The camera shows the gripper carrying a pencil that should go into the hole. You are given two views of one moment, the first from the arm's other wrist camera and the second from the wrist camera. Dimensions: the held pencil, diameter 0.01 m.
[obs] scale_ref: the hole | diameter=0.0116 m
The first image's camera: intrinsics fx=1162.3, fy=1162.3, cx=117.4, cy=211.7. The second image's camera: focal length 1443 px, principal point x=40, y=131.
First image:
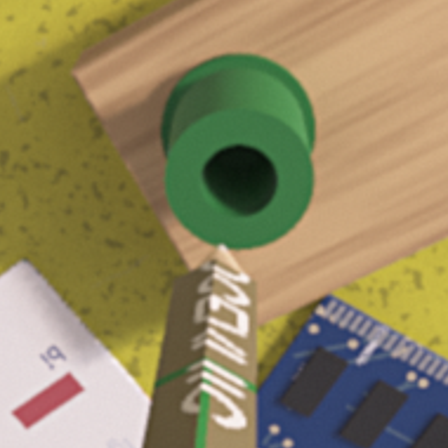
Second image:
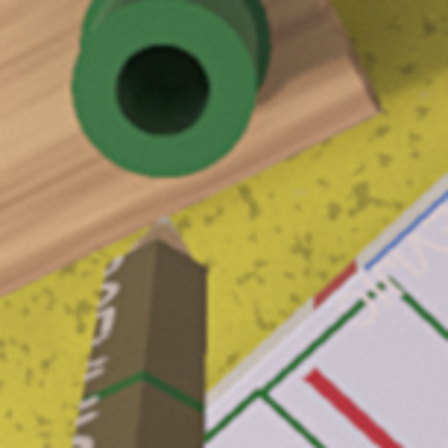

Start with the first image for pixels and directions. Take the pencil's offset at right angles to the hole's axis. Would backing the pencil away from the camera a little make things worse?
No
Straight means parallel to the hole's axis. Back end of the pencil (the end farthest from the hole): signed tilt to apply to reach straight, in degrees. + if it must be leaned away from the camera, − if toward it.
3°
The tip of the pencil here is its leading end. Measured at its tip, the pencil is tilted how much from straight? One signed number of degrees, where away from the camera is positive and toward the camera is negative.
+3°
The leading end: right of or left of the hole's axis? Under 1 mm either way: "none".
left
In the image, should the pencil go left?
No
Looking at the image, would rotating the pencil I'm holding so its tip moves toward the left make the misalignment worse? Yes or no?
No
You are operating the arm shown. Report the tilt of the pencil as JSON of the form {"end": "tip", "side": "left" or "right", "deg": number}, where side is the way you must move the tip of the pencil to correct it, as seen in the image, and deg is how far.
{"end": "tip", "side": "left", "deg": 2}
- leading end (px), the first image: x=220, y=249
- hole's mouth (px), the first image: x=239, y=181
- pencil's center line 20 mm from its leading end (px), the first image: x=214, y=315
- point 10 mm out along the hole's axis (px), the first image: x=239, y=204
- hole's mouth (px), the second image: x=162, y=90
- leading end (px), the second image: x=164, y=221
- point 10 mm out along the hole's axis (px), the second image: x=157, y=111
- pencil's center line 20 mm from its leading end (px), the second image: x=155, y=308
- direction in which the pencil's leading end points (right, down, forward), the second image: [0.12, -0.31, 0.94]
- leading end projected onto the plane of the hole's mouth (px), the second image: x=183, y=122
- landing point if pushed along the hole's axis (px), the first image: x=222, y=155
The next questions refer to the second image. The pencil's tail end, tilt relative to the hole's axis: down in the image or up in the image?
down
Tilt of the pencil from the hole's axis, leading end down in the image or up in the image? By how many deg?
2° up
